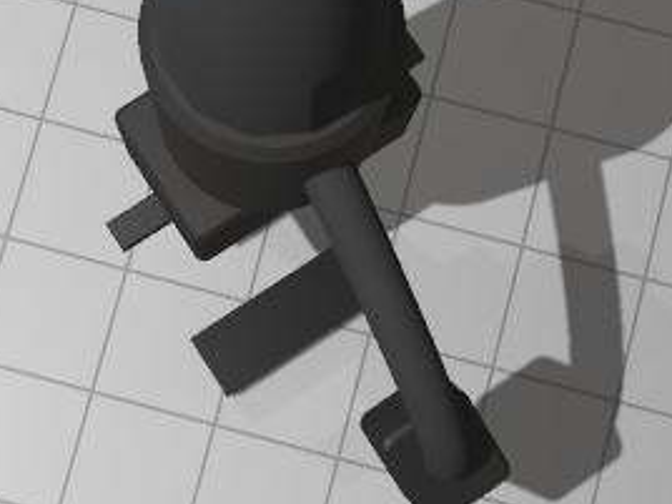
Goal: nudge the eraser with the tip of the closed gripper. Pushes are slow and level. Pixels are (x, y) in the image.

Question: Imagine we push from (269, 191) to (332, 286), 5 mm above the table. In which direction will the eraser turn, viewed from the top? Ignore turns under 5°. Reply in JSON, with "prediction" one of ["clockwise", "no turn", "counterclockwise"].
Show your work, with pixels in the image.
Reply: In the image, it goes mostly down.
The center of mass is at (279, 322).
The push's line passes right of the center of mass.
Pushing down, right of the center of mass, turns it clockwise.
Answer: {"prediction": "clockwise"}
